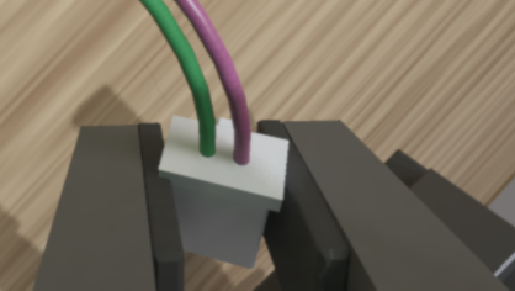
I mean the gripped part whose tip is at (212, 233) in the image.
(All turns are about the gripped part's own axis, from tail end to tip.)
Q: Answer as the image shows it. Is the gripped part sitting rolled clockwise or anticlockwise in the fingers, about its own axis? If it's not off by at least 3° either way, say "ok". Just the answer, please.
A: clockwise
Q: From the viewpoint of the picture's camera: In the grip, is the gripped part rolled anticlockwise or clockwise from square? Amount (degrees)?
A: 18° clockwise
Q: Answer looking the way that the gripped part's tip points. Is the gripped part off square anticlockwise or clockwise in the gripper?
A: clockwise
